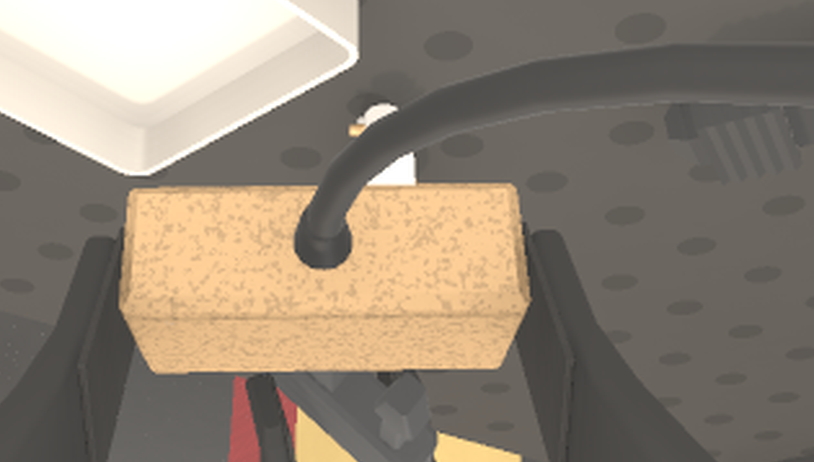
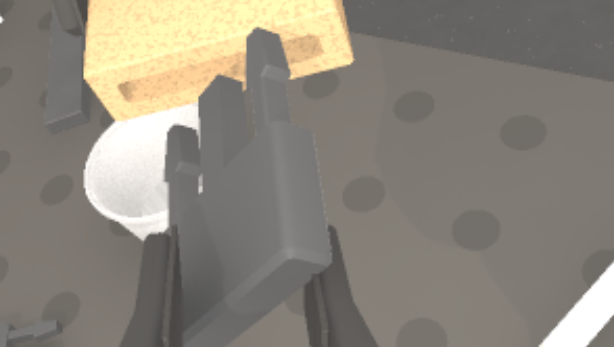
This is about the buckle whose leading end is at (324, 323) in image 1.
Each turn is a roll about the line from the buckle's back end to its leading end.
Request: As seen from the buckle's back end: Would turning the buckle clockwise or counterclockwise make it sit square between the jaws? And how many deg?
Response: 31.7 deg counterclockwise

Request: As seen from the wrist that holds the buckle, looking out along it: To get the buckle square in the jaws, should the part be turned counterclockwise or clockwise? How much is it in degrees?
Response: 31.7 deg counterclockwise

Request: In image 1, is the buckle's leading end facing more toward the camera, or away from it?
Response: Toward

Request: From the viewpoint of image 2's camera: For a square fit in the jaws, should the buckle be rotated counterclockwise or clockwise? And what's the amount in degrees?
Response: 31.7 deg counterclockwise

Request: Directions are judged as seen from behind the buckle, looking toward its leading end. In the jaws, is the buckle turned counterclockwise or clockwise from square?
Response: Clockwise
